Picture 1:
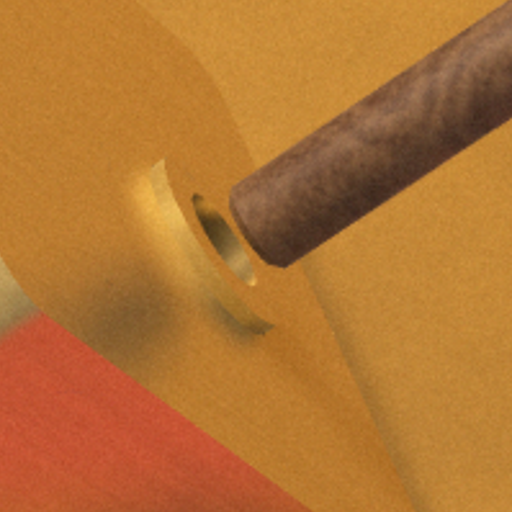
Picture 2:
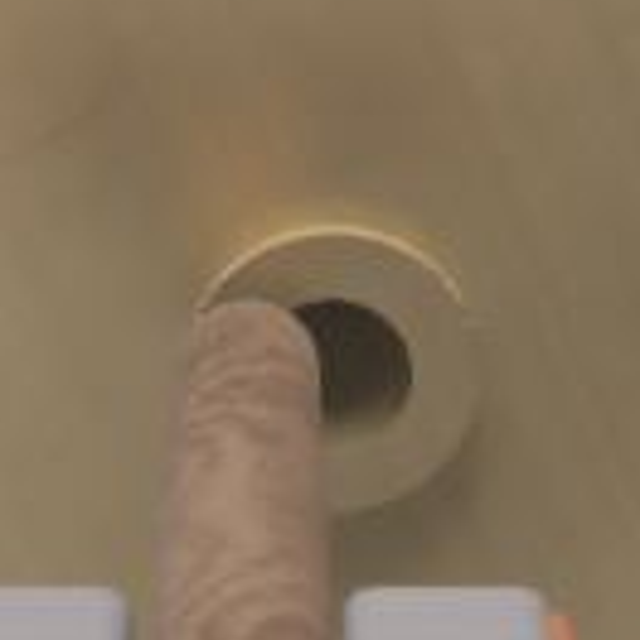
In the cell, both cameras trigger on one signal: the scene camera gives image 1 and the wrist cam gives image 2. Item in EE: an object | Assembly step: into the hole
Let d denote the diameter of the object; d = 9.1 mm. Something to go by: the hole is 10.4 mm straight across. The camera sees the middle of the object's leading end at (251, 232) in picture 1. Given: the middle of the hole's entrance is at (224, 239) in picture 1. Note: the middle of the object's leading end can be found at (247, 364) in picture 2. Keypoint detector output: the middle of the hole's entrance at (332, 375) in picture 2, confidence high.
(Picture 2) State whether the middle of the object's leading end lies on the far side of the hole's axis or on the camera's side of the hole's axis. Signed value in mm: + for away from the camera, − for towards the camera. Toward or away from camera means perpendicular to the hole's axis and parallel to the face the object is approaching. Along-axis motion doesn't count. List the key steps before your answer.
Picture 2: tip at (247, 364), hole at (332, 375)
Picture 1: tip at (251, 232), hole at (224, 239)
Let g be the gap along the axis, d the offset away from picture 2's camera, and s the offset to the right in picture 2
s ≈ -5.4 mm
In picture 2 it looks -1.0 mm out along the axis: 0.31 g + 0.95 d + 0.04 s = -1.0
In picture 1 it looks 2.5 mm out along the axis: 0.98 g + 0.11 d + 0.19 s = 2.5
Solving: g = 3.8 mm, d = -2.1 mm
Final answer: -2.1
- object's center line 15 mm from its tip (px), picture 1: (384, 143)
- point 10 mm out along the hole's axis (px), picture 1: (310, 182)
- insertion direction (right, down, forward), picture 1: [-0.81, 0.52, 0.28]
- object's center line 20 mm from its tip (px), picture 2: (245, 471)
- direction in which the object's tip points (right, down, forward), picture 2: [0.00, -0.39, 0.92]
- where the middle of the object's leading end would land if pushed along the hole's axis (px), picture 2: (247, 346)
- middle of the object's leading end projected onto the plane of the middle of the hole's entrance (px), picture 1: (217, 255)
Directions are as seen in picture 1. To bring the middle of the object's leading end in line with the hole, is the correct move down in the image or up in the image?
up
